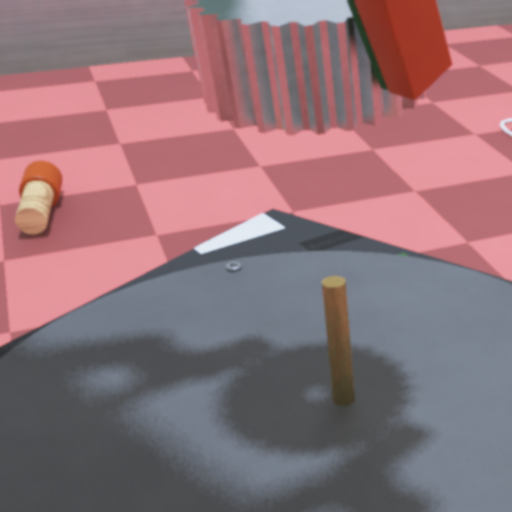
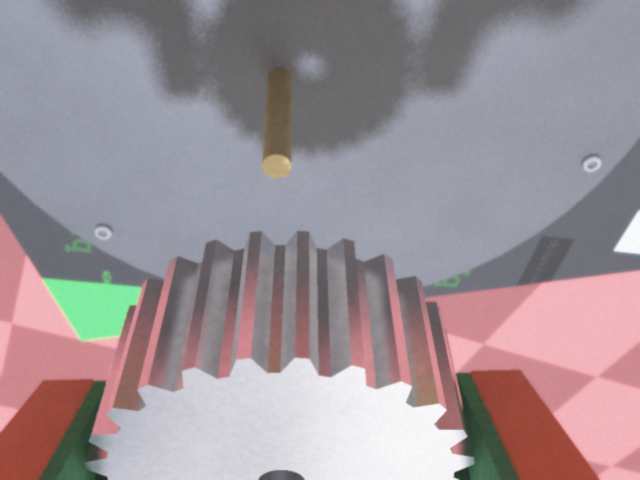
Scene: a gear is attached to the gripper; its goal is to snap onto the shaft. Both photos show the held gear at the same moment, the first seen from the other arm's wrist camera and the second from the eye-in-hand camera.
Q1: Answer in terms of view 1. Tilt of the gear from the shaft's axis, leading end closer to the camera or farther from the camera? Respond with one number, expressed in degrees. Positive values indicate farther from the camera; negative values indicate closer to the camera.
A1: 2.2
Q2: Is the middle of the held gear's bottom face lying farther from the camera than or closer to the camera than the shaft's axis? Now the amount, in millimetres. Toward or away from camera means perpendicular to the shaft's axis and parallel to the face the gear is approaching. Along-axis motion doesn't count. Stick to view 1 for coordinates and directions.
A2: farther, 3 mm
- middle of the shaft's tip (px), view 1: (333, 281)
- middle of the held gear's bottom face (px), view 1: (317, 92)
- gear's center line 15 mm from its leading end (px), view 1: (308, 17)
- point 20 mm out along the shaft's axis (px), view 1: (326, 201)
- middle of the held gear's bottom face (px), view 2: (286, 354)
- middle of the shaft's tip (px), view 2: (276, 166)
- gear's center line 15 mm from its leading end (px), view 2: (282, 447)
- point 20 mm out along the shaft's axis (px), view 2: (273, 237)
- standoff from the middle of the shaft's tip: 43 mm
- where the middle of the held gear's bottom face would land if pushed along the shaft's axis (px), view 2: (288, 174)
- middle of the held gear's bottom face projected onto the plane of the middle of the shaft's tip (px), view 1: (333, 275)
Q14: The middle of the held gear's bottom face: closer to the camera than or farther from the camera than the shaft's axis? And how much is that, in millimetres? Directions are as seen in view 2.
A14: farther, 2 mm
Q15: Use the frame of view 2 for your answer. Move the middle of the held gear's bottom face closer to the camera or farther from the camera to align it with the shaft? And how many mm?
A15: closer, 2 mm
